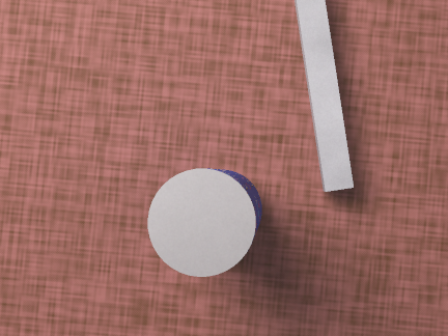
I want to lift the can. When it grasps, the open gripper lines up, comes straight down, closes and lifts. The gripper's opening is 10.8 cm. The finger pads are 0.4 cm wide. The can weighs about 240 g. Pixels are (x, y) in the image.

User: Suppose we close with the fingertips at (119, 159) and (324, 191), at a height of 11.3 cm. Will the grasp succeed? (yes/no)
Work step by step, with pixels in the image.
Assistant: Way in: clear.
The fingers overlap it by 2.1 cm from their tips.
They meet a corner or a slope.
That's too steep for friction to hold.
Answer: no
